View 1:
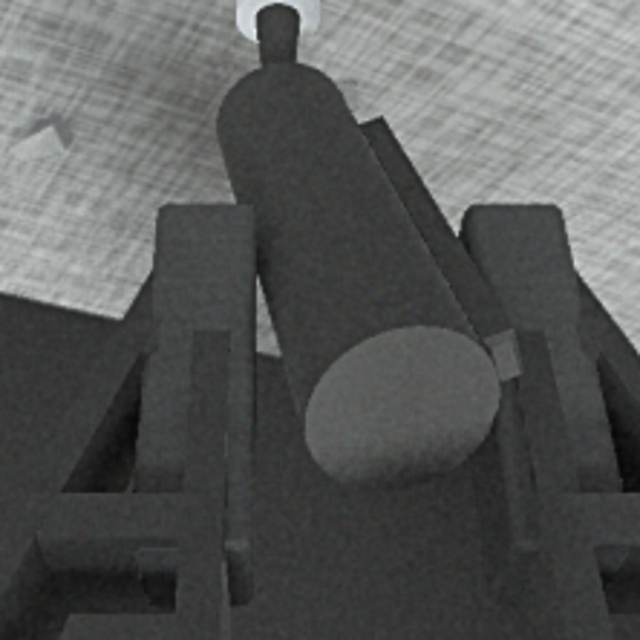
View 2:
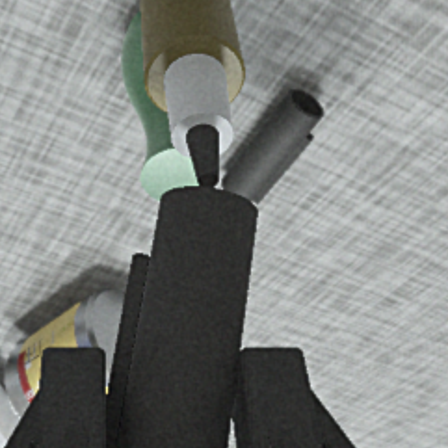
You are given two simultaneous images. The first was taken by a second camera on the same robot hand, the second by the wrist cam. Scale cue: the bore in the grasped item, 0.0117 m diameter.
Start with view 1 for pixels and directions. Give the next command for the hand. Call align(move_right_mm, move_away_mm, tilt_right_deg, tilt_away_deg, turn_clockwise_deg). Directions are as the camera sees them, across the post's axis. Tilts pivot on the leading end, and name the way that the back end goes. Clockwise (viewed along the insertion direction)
align(-0.3, 0.1, -11, 25, 0)
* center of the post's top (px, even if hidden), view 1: (278, 87)
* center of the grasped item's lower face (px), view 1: (281, 121)
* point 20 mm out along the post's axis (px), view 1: (279, 247)
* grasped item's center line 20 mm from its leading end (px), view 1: (324, 223)
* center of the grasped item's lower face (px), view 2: (209, 204)
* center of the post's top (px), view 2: (208, 181)
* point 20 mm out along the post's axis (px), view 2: (222, 288)
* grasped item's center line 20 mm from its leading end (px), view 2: (188, 341)
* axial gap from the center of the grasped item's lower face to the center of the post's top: 4.8 mm
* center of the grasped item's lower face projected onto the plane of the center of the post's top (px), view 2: (206, 181)
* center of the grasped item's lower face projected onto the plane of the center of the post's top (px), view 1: (281, 86)

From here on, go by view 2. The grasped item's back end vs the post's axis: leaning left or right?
left

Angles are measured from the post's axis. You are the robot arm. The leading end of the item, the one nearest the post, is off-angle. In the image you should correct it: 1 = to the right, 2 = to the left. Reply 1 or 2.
2

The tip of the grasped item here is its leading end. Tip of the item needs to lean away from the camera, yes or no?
Yes

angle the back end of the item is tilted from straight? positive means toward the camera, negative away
-23°
